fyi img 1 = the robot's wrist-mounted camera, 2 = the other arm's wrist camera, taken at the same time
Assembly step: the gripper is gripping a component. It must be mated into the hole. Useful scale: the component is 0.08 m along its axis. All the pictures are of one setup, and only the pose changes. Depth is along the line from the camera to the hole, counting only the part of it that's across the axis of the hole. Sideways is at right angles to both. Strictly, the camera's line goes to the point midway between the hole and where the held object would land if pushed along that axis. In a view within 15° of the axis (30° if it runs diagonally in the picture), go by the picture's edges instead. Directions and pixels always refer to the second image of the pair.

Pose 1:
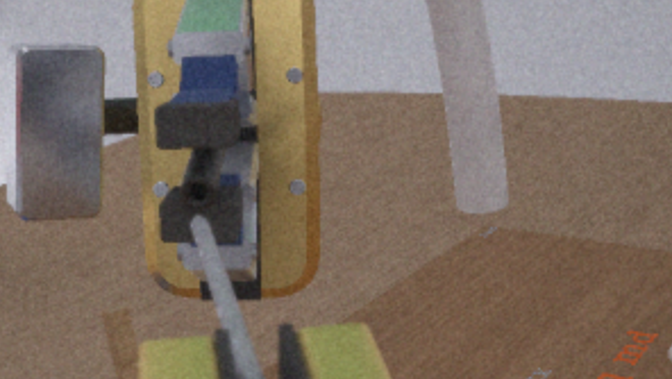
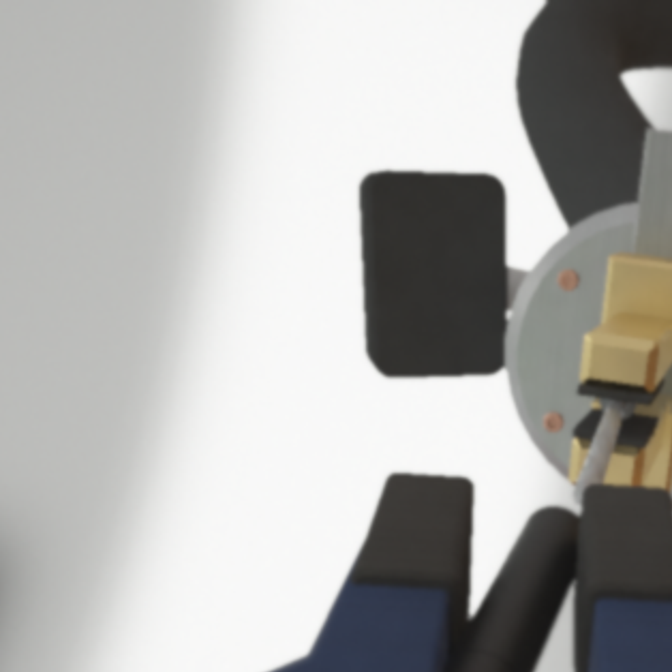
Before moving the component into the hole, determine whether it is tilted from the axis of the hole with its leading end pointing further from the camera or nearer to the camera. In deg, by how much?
13° nearer

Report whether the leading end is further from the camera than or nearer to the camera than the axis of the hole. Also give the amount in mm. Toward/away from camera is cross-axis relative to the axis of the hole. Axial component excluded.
0 mm

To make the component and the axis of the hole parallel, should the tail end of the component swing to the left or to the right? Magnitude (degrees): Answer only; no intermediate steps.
2° right

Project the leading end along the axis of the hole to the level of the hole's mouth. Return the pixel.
(565, 540)

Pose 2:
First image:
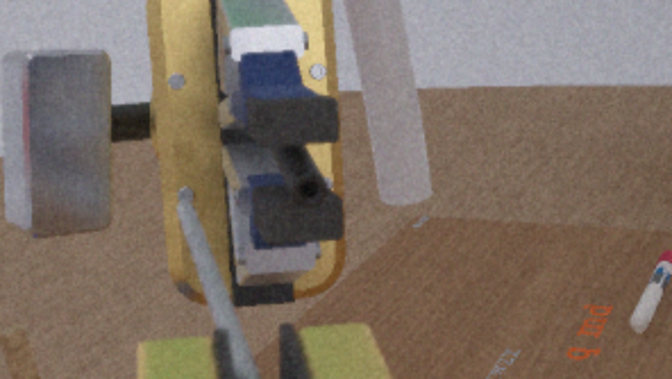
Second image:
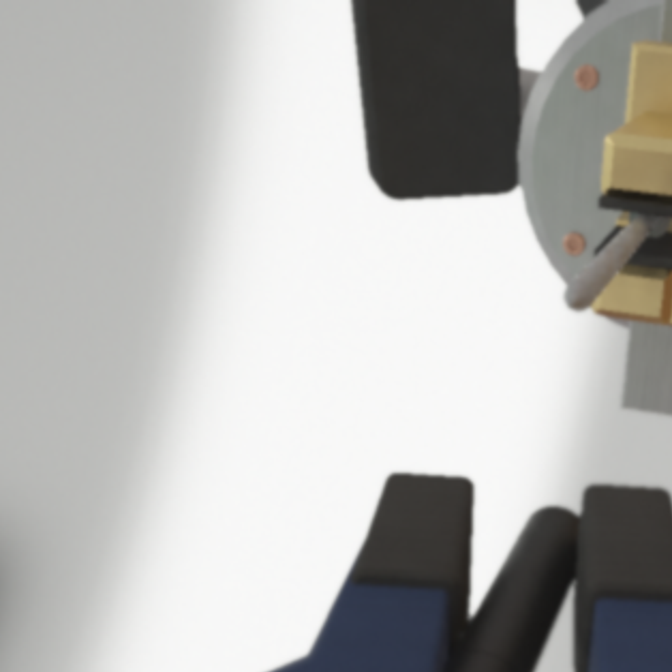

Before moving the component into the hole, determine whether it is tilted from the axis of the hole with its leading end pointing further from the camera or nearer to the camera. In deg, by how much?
5° nearer

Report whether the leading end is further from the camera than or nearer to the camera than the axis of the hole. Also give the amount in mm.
23 mm nearer

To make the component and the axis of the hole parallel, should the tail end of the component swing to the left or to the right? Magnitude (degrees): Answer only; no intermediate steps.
0°

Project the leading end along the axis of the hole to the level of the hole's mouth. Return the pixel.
(567, 309)
